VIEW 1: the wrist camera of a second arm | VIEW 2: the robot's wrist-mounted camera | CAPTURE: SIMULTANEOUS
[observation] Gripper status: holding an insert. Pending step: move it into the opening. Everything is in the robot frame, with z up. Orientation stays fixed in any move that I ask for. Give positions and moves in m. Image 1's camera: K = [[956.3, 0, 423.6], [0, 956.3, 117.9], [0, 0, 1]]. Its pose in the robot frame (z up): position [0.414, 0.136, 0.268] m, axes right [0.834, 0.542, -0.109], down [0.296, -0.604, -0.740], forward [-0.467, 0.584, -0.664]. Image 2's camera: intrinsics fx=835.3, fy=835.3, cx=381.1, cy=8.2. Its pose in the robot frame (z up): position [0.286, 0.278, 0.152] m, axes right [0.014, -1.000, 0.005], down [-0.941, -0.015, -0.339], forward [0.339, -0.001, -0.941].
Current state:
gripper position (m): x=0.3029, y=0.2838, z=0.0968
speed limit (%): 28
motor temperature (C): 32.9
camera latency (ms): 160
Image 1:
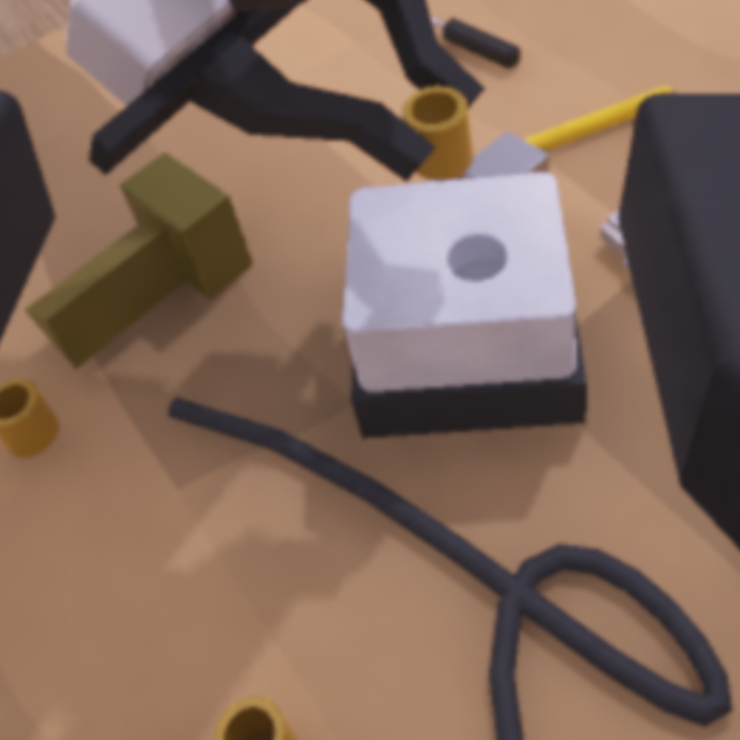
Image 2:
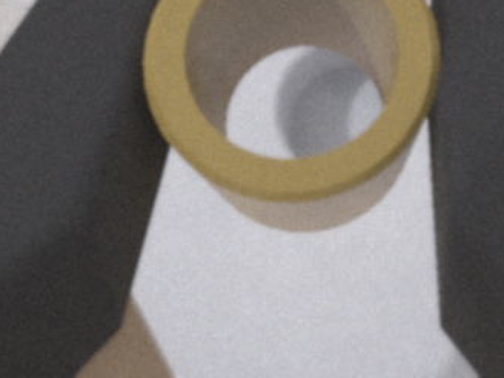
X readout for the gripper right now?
0.3029 m
